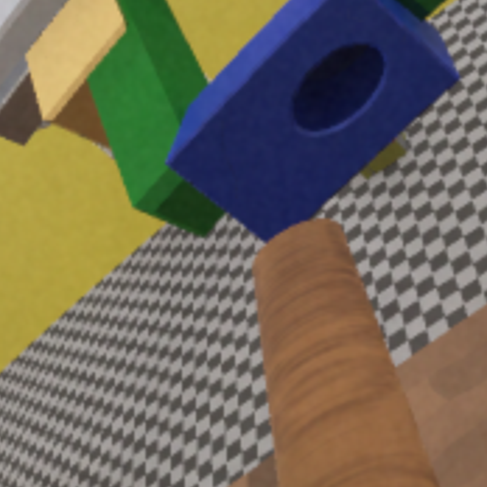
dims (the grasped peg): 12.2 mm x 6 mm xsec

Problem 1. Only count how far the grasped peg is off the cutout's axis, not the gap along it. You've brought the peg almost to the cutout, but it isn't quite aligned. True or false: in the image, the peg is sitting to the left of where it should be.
True

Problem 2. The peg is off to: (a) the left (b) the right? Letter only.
a

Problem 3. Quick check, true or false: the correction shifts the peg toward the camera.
True

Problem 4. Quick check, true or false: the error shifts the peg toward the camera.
False

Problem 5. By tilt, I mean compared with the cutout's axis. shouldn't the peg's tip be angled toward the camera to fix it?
yes

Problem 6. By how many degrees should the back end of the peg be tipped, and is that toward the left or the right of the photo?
6°, toward the left.

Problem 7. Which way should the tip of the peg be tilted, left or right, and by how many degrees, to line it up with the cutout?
Right, 6 degrees

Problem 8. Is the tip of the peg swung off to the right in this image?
No.

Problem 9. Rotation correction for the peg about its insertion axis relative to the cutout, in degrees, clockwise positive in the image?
-18
